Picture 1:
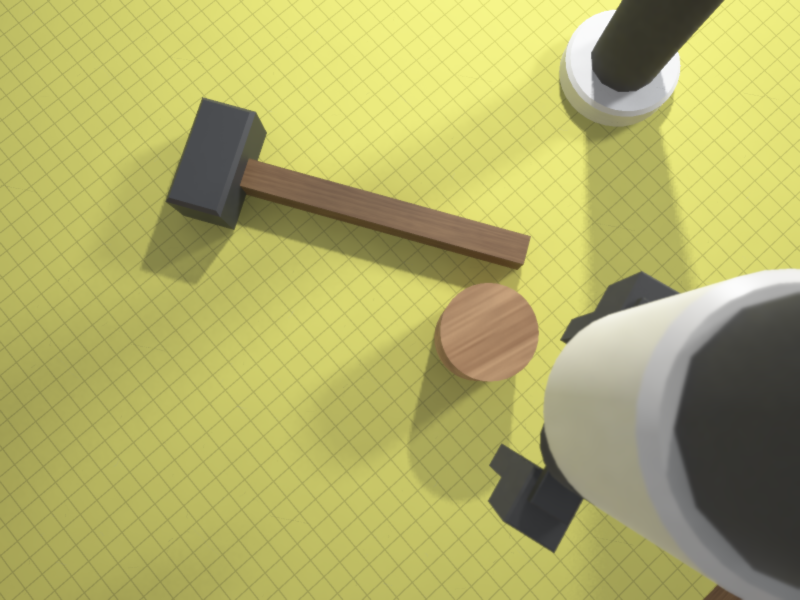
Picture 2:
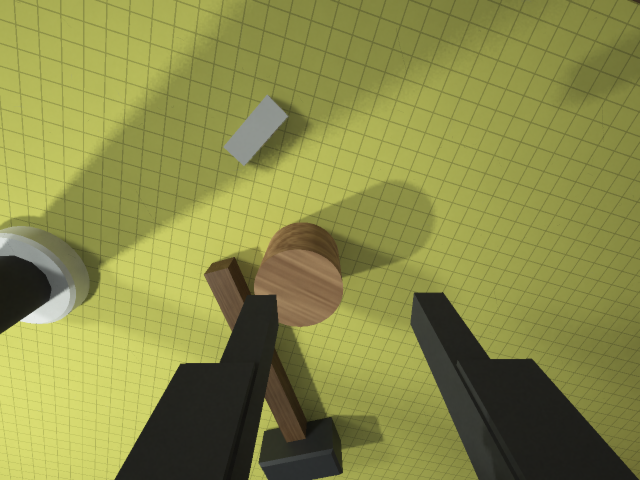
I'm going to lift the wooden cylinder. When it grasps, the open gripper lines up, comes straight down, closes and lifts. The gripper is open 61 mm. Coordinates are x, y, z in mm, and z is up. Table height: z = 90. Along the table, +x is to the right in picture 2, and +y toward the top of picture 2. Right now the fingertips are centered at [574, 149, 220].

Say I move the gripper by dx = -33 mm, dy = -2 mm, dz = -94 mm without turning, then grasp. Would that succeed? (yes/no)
no
